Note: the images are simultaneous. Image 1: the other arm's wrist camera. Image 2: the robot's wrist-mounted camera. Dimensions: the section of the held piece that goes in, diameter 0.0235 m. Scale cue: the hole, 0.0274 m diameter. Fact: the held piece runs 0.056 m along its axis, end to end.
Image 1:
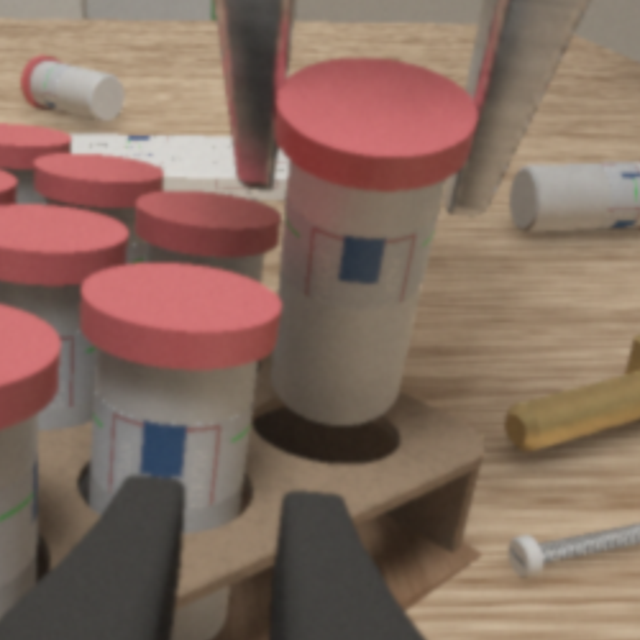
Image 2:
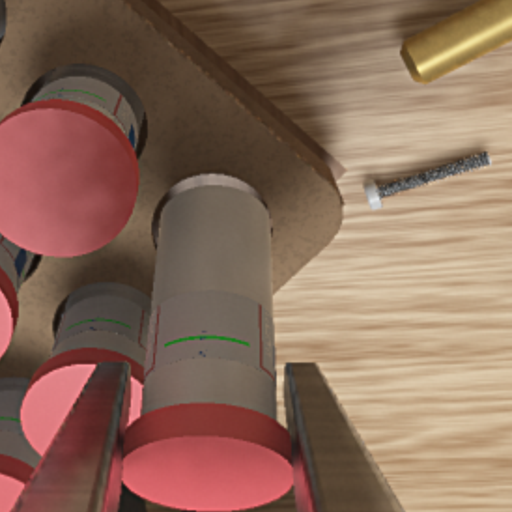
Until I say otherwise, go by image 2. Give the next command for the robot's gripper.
Swing the held piece's rear end 2° right and 21° towards the camera, pivoting on its tip. Move the held piece 5.8 mm away from the camera. Then slide it straight in.
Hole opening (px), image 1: [325, 427]
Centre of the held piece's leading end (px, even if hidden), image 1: [334, 381]
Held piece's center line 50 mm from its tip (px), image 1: [371, 139]
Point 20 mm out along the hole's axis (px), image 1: [342, 324]
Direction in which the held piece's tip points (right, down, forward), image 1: [-0.03, 0.70, 0.71]
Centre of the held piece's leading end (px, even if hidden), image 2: [215, 220]
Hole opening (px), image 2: [211, 229]
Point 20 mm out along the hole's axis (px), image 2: [212, 275]
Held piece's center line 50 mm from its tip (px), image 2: [207, 442]
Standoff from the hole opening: 6.7 mm
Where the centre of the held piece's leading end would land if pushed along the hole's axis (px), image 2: [214, 206]
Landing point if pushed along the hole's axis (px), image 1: [329, 414]
